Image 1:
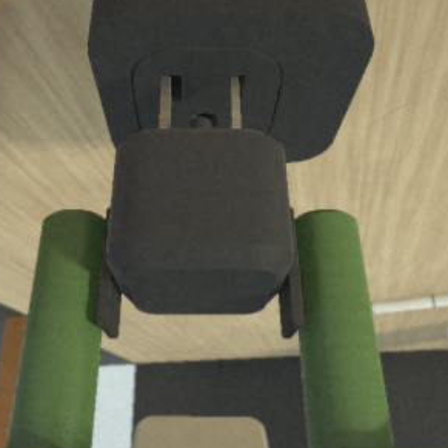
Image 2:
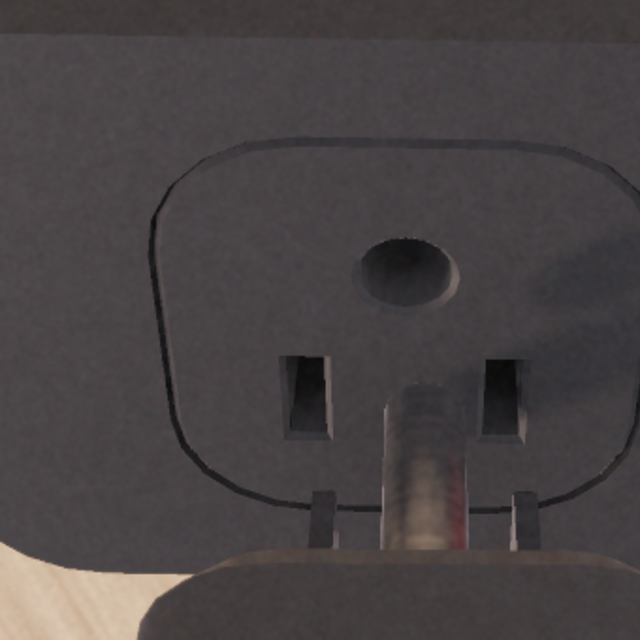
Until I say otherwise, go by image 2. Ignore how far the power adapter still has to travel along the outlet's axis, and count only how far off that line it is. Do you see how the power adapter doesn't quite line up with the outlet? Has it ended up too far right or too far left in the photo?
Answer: It's ended up too far right.

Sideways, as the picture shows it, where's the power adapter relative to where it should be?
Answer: Too far right

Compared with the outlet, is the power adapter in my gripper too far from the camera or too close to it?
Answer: It's too far from the camera.

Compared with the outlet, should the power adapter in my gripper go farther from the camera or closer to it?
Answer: It should go closer to the camera.

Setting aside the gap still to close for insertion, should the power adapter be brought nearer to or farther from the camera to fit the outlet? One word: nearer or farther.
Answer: nearer
